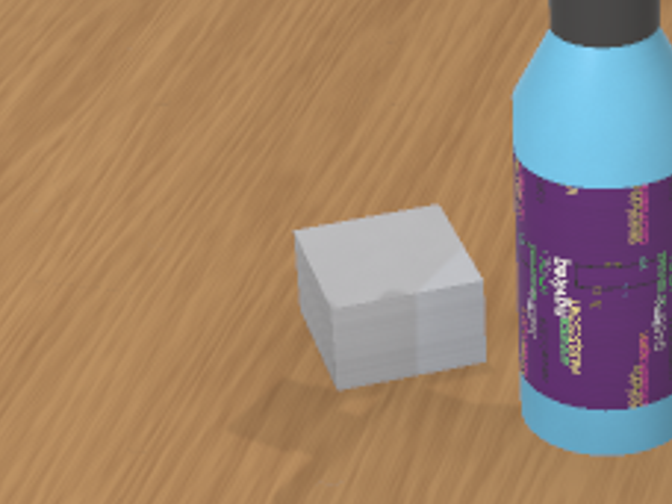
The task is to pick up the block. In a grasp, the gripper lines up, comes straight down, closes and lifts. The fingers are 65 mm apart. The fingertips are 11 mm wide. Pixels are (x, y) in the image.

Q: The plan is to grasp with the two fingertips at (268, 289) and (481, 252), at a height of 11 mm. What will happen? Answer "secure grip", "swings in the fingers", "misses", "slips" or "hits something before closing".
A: secure grip
